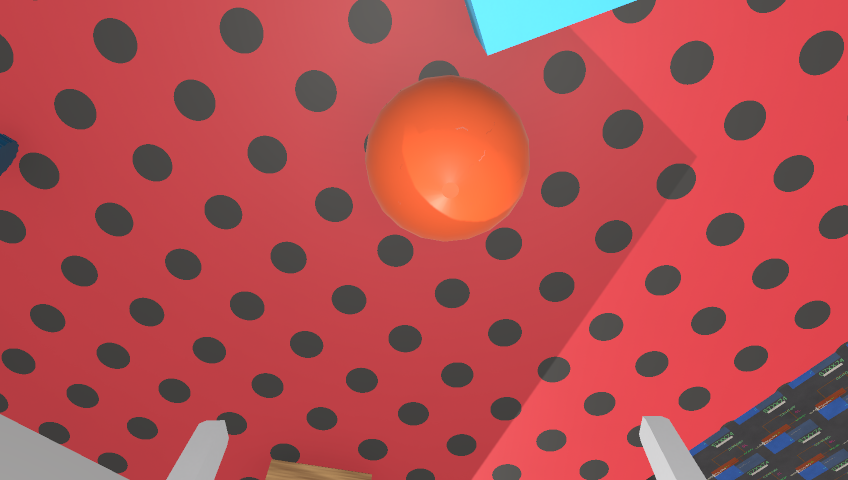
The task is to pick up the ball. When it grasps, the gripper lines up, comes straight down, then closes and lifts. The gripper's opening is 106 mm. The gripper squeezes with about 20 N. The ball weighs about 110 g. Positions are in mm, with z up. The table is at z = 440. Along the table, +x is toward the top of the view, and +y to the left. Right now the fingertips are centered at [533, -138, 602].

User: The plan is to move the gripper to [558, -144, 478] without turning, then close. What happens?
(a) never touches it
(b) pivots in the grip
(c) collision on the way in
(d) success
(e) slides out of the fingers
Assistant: d

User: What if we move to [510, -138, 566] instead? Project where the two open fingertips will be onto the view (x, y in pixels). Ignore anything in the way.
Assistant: [271, 400] and [591, 397]

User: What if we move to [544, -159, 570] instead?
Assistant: [322, 322] and [679, 318]

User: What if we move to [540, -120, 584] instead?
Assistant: [176, 363] and [556, 359]

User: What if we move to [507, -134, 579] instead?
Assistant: [247, 436] and [585, 433]
